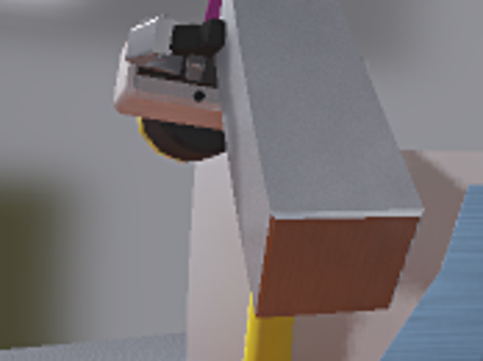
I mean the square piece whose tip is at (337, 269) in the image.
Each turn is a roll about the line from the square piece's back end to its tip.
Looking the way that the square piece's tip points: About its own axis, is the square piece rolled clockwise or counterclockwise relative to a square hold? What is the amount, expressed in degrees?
clockwise, 10.3 degrees
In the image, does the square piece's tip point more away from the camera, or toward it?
toward
